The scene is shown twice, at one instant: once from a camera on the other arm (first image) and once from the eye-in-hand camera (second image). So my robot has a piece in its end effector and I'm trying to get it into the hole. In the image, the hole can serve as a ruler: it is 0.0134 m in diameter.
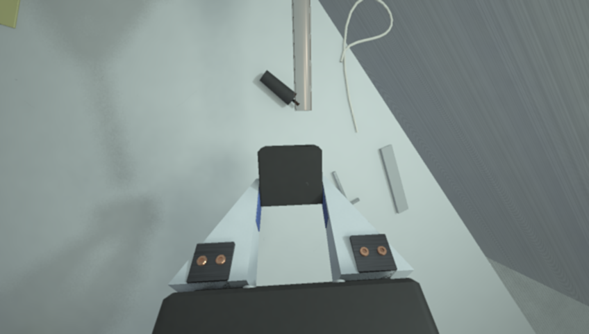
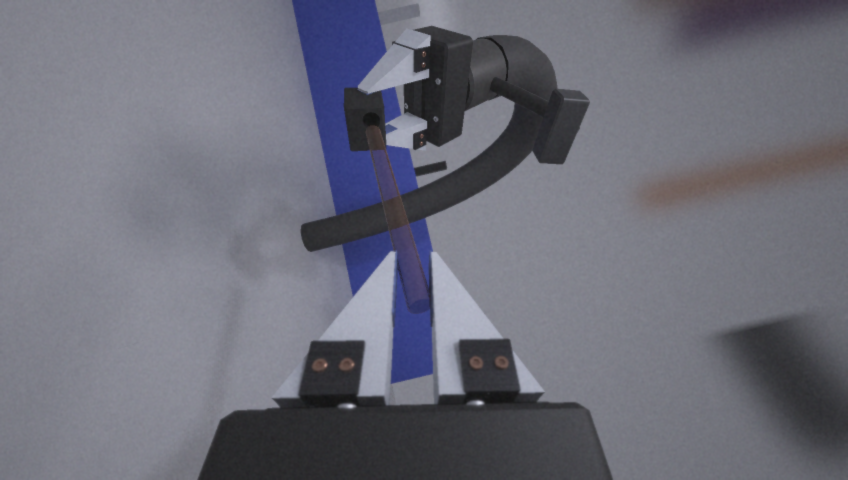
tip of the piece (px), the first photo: (303, 110)
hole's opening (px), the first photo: (301, 146)
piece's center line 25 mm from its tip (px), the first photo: (302, 66)
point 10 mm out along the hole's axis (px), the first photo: (300, 129)
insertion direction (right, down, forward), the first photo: [0.03, 0.99, 0.14]
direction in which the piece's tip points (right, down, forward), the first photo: [0.02, 0.98, 0.20]
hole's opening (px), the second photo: (371, 120)
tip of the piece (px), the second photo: (373, 132)
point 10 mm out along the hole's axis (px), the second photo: (372, 127)
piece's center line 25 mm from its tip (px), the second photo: (378, 150)
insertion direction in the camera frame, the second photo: [-0.19, -0.70, 0.68]
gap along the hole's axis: 21.4 mm
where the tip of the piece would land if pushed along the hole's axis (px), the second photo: (371, 118)
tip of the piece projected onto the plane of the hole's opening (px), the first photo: (304, 145)

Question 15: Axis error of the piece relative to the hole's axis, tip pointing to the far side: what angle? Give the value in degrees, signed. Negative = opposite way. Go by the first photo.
4

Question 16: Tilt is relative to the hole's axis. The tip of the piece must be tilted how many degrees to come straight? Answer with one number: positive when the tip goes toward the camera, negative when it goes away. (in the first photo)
+4°

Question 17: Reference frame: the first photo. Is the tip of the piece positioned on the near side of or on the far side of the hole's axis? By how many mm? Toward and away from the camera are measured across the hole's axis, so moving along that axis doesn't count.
0.1 mm to the near side

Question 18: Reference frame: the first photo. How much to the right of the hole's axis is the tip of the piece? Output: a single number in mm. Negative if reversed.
1.8

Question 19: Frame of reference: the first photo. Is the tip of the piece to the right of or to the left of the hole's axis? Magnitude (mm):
1.8 mm right

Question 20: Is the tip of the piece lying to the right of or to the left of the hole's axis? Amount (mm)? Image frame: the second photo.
0.2 mm right
